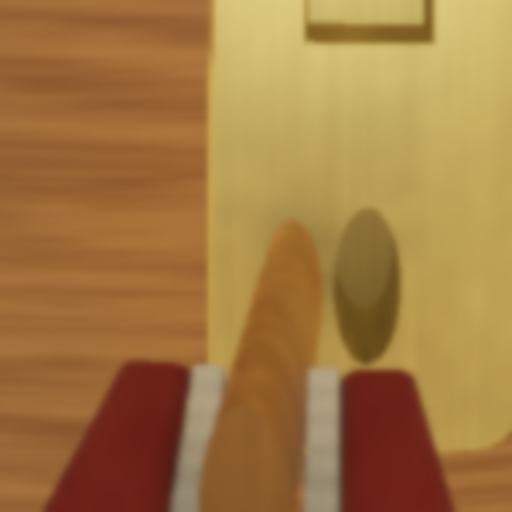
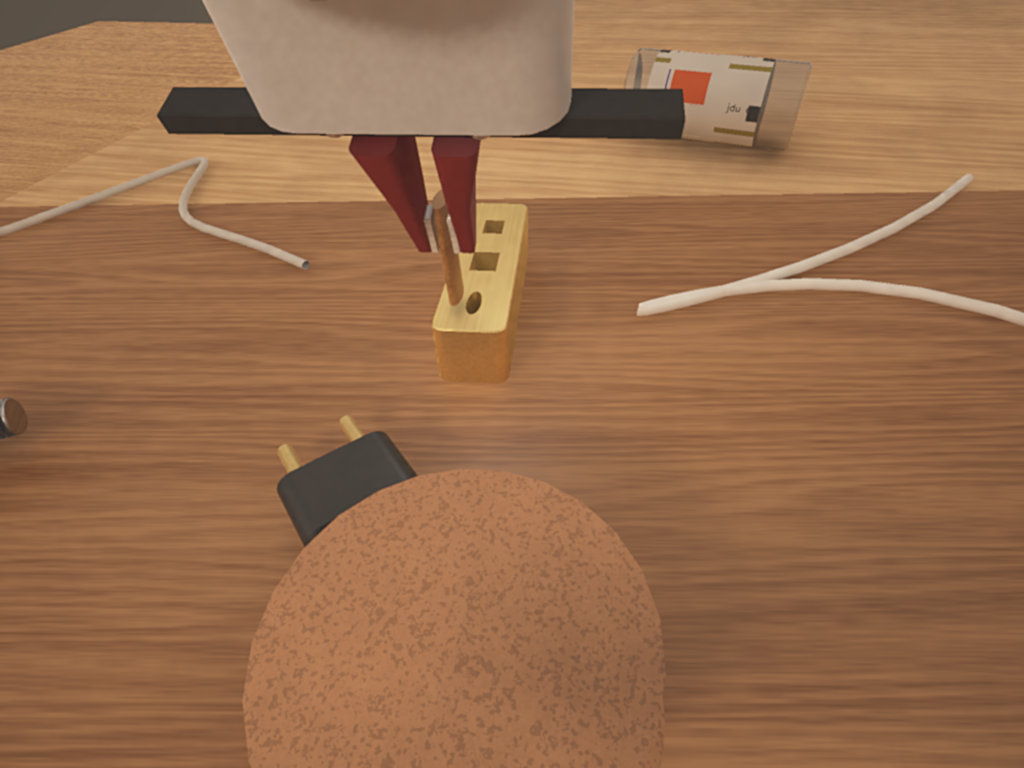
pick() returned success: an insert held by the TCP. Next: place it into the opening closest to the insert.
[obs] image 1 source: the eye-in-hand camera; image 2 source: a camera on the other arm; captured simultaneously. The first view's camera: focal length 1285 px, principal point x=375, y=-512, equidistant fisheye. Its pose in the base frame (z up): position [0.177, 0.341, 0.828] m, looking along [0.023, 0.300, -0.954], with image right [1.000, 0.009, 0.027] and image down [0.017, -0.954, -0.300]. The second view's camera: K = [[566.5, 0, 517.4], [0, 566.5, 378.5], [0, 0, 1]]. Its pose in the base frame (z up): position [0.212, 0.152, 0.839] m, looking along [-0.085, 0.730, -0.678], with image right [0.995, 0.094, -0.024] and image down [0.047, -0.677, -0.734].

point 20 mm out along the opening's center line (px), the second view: x=469, y=250
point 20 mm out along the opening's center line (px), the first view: x=373, y=380
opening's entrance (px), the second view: x=474, y=302
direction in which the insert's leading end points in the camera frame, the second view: [0.06, 0.72, 0.69]
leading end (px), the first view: x=291, y=298
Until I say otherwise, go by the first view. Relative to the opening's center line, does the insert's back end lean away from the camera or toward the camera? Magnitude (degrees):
away, 2 degrees
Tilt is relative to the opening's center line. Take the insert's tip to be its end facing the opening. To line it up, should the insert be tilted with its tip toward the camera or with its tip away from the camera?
Tilt it 2° with its tip away from the camera.
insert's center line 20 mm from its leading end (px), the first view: x=269, y=403
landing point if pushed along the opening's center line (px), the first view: x=293, y=286
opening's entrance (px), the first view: x=367, y=287
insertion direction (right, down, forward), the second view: [0.02, 0.73, 0.68]
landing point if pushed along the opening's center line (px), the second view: x=457, y=302
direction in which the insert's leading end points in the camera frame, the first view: [0.01, 0.28, 0.96]
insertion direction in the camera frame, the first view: [-0.03, 0.30, 0.95]
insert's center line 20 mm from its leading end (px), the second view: x=447, y=241
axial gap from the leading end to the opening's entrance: 3 mm
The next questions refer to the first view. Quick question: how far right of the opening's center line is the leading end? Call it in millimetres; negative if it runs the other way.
-6
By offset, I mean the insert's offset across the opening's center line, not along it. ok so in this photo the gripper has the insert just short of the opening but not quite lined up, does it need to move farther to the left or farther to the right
farther to the right
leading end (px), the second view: x=456, y=294
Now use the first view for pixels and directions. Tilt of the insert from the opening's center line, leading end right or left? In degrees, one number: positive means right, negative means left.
+2
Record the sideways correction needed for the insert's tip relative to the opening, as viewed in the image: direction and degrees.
Left, 2°
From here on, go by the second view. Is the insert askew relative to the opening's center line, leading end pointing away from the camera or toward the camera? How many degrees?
away, 1 degree
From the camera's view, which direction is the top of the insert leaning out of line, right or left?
Left
